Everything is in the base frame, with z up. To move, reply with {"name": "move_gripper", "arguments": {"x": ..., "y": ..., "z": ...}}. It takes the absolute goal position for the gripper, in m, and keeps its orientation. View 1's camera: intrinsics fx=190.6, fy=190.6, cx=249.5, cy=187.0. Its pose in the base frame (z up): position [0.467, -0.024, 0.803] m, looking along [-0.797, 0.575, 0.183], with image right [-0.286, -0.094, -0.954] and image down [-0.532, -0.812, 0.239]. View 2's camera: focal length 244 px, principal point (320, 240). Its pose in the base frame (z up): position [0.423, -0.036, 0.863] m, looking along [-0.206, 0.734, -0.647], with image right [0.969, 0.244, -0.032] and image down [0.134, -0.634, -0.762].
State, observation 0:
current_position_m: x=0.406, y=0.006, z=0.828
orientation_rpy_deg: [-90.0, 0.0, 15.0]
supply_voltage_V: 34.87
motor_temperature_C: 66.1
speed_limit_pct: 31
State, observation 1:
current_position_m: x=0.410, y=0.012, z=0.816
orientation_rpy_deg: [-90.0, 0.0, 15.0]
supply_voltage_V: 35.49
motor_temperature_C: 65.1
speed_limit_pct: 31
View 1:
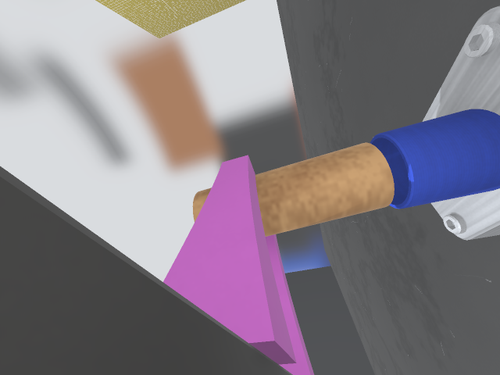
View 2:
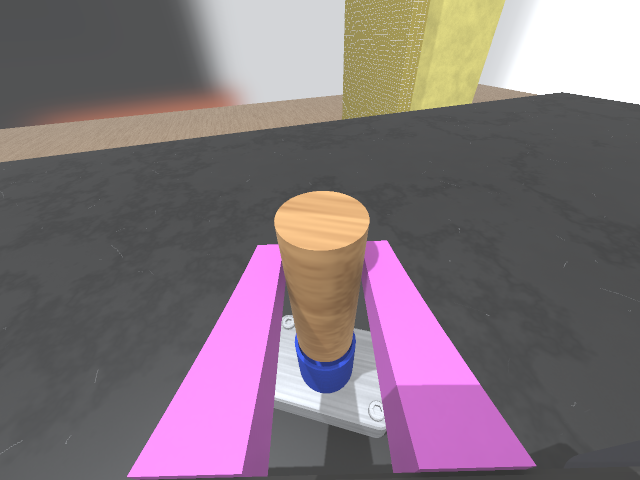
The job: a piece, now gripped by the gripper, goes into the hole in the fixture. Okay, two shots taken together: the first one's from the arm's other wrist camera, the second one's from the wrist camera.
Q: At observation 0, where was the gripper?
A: x=0.406, y=0.006, z=0.828
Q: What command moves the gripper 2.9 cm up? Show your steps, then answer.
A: Now at x=0.410, y=0.012, z=0.816
Move by x=0.000, y=0.000, z=0.029
x: 0.410 + 0.000 = 0.410
y: 0.012 + 0.000 = 0.012
z: 0.816 + 0.029 = 0.845
Final answer: {"name": "move_gripper", "arguments": {"x": 0.410, "y": 0.012, "z": 0.845}}
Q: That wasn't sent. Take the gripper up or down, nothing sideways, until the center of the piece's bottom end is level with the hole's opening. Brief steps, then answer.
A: Now at x=0.410, y=0.012, z=0.816
Move by x=0.000, y=0.000, z=-0.004
x: 0.410 + 0.000 = 0.410
y: 0.012 + 0.000 = 0.012
z: 0.816 - 0.004 = 0.812
Final answer: {"name": "move_gripper", "arguments": {"x": 0.410, "y": 0.012, "z": 0.812}}
